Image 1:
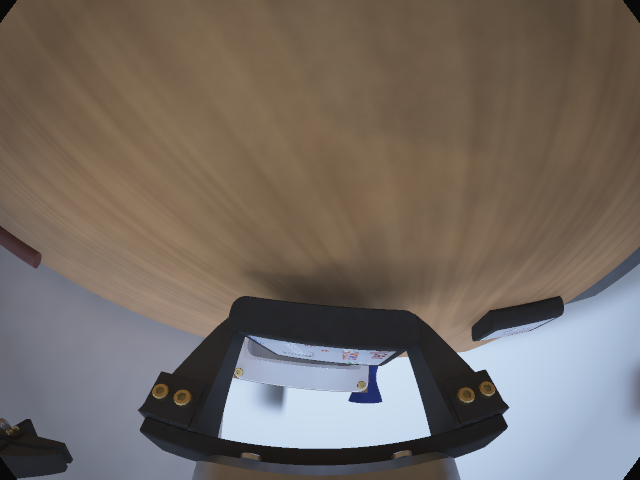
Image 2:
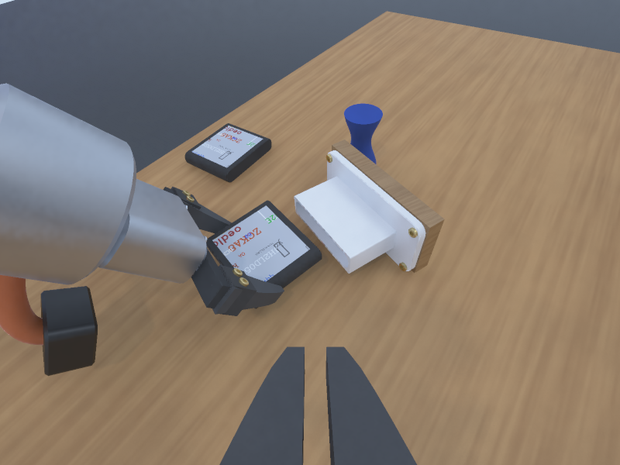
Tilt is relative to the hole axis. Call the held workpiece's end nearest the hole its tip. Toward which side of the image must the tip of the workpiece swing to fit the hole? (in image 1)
Left
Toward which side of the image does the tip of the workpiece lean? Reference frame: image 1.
Right
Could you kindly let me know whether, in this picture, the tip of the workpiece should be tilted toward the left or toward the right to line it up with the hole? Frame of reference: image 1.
The tip should be tilted toward the left.
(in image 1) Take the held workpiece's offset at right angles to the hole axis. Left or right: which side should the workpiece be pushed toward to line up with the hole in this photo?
left
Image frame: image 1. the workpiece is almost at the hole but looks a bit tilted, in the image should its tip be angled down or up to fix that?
its tip should be angled up.
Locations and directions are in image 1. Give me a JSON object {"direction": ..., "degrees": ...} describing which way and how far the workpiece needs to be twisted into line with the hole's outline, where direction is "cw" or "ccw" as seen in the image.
{"direction": "ccw", "degrees": 3}
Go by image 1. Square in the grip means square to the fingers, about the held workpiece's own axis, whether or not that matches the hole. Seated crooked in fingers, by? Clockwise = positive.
+8°
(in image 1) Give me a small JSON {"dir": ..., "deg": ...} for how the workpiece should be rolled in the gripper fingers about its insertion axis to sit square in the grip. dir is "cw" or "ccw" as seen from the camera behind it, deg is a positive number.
{"dir": "ccw", "deg": 8}
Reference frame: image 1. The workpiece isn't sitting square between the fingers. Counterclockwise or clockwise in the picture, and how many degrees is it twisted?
Clockwise, 8°
